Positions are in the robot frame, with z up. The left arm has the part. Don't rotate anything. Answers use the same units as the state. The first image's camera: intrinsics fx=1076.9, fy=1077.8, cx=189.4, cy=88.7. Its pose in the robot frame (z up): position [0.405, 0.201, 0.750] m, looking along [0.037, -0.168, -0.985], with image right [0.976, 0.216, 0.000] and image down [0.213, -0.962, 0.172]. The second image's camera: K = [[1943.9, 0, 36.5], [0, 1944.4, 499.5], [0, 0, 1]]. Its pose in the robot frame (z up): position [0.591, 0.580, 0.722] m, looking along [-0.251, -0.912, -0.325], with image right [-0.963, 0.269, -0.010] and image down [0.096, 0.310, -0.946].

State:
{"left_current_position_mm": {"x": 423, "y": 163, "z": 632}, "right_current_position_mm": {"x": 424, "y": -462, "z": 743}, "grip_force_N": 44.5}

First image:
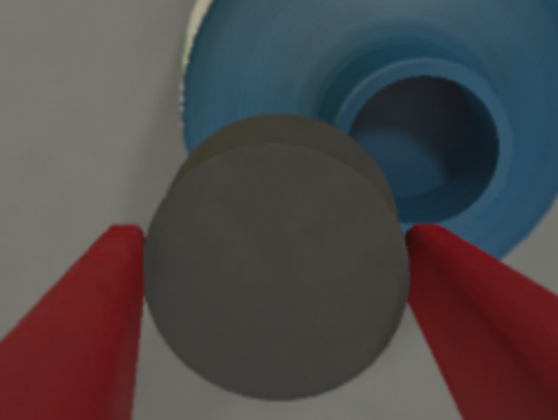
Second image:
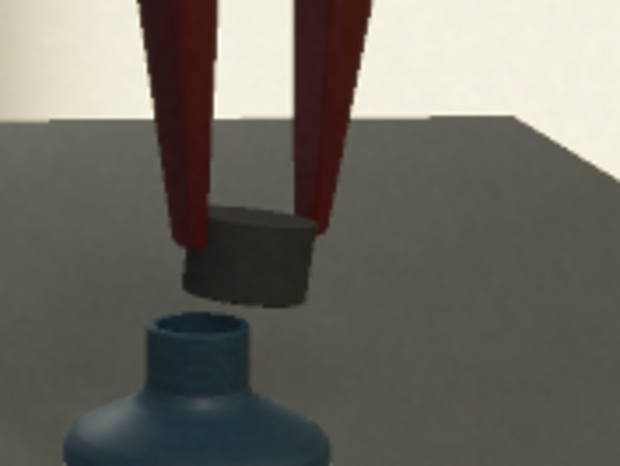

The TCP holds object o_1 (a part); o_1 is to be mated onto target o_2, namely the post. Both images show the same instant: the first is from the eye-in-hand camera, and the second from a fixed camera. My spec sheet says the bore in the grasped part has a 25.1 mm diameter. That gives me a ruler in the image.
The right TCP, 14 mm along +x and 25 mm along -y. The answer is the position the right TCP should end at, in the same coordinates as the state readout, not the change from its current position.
{"x": 438, "y": -487, "z": 743}

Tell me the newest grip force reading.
44.5 N
